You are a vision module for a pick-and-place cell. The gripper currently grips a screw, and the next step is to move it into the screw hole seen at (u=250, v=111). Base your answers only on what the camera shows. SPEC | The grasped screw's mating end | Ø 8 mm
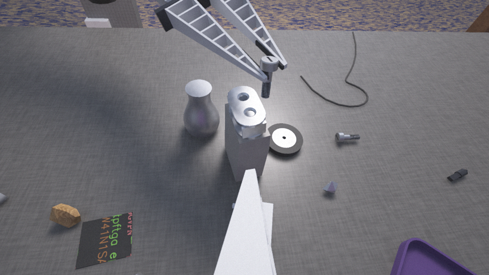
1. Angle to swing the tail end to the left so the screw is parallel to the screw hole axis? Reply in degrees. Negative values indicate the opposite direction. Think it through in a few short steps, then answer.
Tip at x=265, y=96
30 mm back along its center line: x=269, y=64
If it were straight, that would be at x=266, y=69
The difference has a component of 2.7 px to the right
At about 1.24 px/mm, that's 2.7 / 1.24 = 2.2 mm
Its tail end leans asin(2.2 / 30) = 4° that way, so its tip points to the left
Answer: +4
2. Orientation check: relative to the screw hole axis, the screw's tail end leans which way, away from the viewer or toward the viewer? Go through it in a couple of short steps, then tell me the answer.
If it were straight, the screw would be seen about 46° from end-on
It's seen about 59° from end-on
Its tail end leans 59 - 46 = 13° away from the viewer, so its tip points toward the viewer
Answer: away
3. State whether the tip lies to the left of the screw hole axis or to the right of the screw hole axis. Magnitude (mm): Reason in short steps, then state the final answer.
Tip at x=265, y=96, screw hole at x=250, y=111
Gap along the axis ≈ 21.9 mm
Pushed straight in, it lands at x=264, y=112
Its miss has a component of 14.2 px to the right
Scale that way ≈ 1.02 px/mm
Offset = 14.2 / 1.02 = 13.9 mm
Answer: right, 13.9 mm
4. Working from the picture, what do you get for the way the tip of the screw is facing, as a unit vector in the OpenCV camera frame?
[-0.05, 0.76, 0.65]
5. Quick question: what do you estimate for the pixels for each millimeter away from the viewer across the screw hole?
0.8
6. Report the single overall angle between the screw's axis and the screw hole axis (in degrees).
14°
